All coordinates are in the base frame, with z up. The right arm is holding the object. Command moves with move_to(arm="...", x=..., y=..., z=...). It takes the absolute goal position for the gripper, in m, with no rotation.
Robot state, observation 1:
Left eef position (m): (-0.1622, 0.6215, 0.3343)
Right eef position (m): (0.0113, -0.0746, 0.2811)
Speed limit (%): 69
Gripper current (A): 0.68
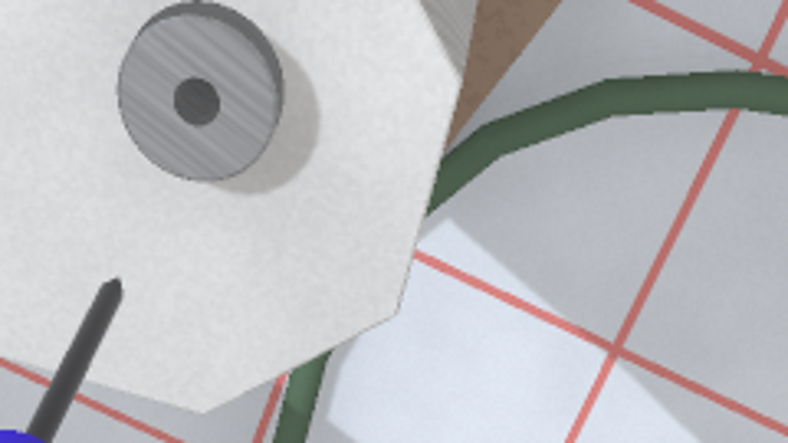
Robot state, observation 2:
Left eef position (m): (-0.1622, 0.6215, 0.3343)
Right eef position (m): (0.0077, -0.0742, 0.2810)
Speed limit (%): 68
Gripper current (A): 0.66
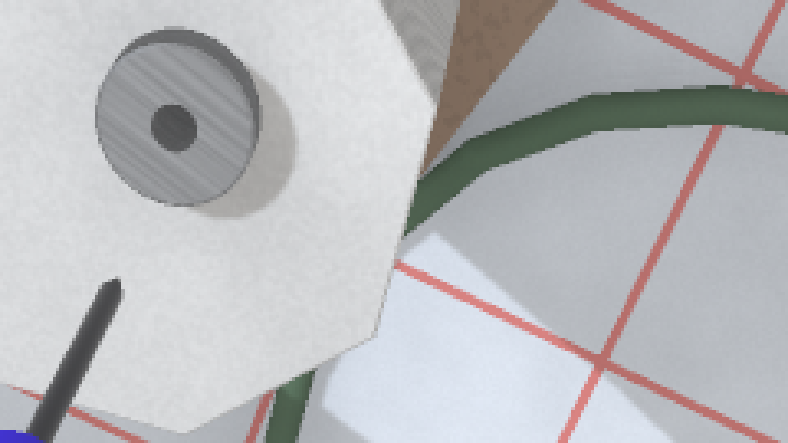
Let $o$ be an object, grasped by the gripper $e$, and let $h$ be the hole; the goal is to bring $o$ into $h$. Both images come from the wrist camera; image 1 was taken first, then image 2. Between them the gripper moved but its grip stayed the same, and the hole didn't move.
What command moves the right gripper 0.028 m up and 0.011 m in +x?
move_to(arm="right", x=0.0187, y=-0.0742, z=0.3090)
